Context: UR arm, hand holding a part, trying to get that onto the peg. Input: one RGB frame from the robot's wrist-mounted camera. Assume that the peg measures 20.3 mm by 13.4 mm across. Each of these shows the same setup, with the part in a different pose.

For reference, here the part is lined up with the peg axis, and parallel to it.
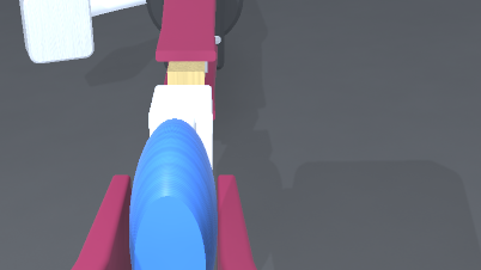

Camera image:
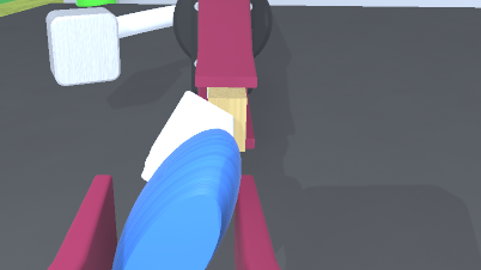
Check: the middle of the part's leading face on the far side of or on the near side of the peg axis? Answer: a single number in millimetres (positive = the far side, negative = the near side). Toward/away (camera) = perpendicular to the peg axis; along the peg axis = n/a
0
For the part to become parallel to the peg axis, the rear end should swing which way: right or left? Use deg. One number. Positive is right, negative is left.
1
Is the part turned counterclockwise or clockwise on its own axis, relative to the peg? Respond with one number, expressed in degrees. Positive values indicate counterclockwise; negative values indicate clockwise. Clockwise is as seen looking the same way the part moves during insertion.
-30
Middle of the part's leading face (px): (192, 133)
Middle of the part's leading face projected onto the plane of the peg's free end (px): (193, 123)

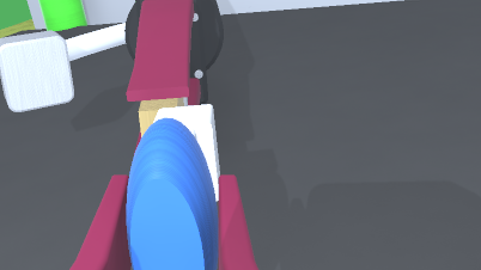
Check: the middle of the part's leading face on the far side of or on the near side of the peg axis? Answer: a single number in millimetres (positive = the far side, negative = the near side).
-2
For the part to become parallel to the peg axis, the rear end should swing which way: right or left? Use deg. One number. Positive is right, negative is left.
4
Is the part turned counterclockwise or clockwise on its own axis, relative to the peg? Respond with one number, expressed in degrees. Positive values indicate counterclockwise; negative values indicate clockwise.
2
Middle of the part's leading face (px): (189, 142)
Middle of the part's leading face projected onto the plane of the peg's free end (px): (189, 133)
